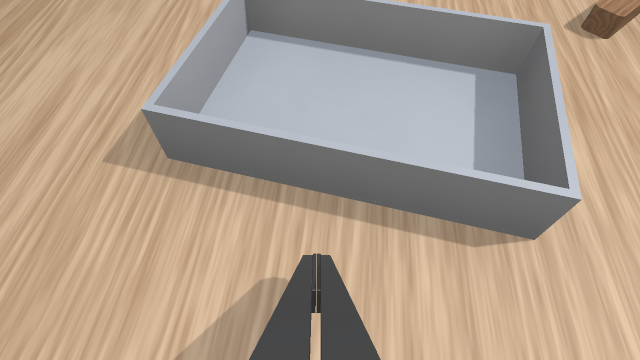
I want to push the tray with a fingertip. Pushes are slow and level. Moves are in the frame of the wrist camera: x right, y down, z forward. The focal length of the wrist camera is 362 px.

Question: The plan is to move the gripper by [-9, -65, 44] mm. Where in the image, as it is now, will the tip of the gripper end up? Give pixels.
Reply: [300, 118]

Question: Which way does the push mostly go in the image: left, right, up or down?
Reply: up

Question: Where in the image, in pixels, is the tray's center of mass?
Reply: [363, 98]

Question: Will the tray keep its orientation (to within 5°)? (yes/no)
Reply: no
